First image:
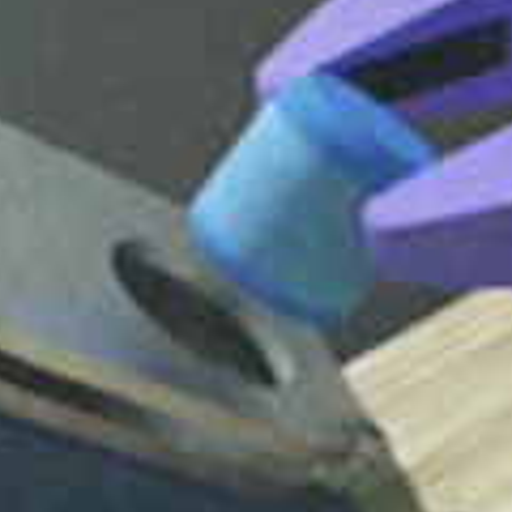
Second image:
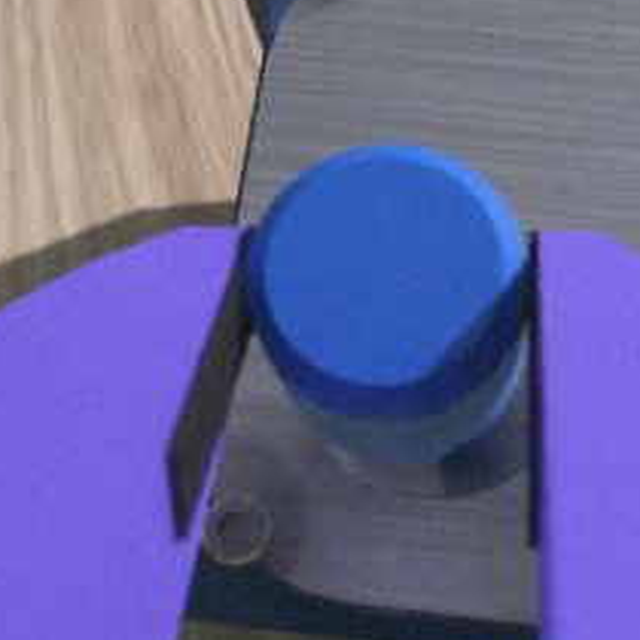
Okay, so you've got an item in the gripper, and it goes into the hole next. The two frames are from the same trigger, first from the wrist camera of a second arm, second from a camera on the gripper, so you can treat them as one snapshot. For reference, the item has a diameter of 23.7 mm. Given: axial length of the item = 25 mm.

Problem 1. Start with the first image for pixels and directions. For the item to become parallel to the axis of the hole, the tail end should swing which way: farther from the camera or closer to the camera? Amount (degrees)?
0°

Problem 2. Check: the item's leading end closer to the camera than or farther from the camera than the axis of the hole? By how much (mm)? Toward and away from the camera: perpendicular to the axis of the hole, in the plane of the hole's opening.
Closer, 1.4 mm
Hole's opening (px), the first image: (202, 311)
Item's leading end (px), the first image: (258, 273)
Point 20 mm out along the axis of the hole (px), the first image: (293, 192)
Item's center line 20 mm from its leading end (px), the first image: (352, 151)
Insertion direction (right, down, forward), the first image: [-0.57, 0.76, 0.31]
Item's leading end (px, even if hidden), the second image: (403, 346)
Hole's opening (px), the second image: (437, 360)
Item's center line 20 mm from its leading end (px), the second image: (388, 285)
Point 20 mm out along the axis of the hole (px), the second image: (427, 305)
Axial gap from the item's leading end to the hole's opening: 9.1 mm
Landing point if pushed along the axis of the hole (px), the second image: (408, 369)
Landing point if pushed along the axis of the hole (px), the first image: (216, 327)

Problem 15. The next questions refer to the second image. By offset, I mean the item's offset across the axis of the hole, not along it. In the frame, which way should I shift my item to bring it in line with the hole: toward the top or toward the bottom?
top

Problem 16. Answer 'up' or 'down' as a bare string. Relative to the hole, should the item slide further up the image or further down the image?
up
